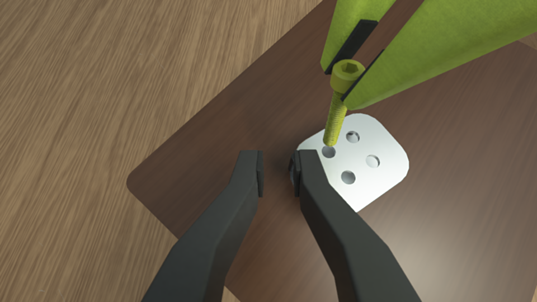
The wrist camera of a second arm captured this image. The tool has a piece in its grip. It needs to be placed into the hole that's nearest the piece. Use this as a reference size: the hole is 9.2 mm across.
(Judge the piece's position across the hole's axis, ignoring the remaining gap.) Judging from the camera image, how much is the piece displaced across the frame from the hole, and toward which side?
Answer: 4.6 mm toward the left

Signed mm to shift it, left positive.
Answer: -4.6 mm

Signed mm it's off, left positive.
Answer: 4.6 mm

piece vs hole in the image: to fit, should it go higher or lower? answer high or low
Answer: high

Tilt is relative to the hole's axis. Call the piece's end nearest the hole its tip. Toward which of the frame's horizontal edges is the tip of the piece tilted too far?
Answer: Toward the bottom edge

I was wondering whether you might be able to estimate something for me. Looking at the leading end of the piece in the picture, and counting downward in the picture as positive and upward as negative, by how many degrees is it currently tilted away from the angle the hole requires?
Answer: +11°

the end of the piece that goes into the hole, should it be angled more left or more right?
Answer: left

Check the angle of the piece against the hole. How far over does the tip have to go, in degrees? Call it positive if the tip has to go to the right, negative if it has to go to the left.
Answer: -4°
